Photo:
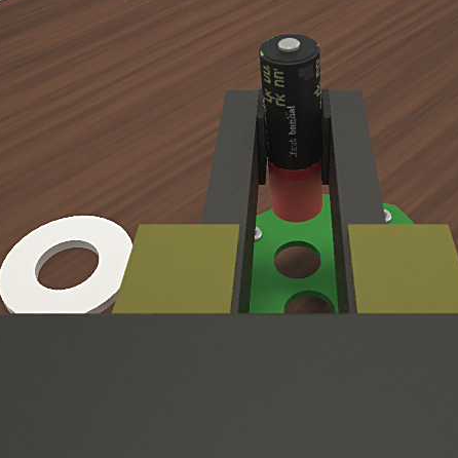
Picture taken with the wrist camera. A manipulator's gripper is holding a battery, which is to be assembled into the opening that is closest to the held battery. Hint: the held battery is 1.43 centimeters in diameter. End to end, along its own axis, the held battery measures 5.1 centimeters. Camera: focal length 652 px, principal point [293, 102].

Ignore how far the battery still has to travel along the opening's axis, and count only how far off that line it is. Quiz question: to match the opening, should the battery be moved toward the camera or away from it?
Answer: Away from it
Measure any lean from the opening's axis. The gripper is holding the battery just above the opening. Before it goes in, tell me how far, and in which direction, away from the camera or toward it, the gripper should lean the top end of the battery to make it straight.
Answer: 3.1 degrees, toward the camera
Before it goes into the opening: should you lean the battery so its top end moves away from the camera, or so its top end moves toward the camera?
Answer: toward
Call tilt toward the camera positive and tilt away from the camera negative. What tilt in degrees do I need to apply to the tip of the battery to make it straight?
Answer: -3.1°
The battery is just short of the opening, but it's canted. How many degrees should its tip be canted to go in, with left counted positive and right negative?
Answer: +2.0°
